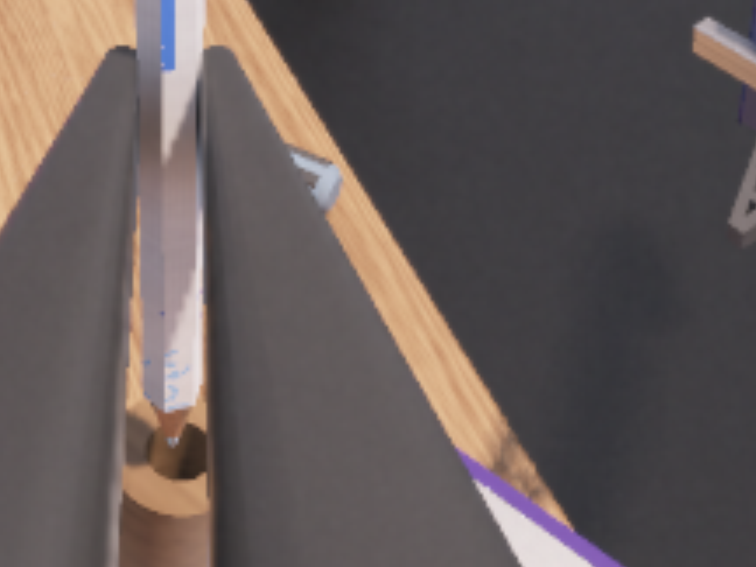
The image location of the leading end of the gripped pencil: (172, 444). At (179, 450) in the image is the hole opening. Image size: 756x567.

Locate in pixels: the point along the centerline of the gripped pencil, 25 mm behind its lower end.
(171, 324)
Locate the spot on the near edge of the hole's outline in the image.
(177, 481)
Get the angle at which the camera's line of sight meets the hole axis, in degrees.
37
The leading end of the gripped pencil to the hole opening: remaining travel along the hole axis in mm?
4.3 mm
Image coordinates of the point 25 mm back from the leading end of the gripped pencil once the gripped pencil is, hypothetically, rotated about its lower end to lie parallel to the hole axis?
(180, 336)
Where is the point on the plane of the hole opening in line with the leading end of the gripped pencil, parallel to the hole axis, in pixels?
(171, 462)
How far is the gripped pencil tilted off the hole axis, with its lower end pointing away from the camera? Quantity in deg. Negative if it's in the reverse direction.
-5
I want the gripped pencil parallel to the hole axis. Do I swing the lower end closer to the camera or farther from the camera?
farther
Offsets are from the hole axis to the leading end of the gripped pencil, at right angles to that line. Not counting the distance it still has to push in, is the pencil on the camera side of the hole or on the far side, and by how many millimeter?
On the camera side, 2.2 mm.
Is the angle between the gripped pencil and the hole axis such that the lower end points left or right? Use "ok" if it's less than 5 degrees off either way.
ok
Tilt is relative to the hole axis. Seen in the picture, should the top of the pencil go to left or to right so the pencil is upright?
right
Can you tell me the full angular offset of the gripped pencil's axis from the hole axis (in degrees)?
6
